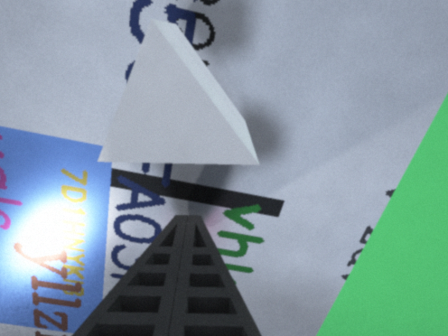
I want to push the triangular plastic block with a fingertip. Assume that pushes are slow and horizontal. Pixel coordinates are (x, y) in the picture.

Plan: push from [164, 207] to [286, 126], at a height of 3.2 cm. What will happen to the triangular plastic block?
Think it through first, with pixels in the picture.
In the picture, it goes mostly right.
The center of mass is at [180, 102]. Projected to the push's height, it's at [175, 112].
The push's line passes below the center of mass.
Pushing right, below the center of mass, turns it counterclockwise.
Answer: It slides, and turns counterclockwise by about 30° (seen from above).
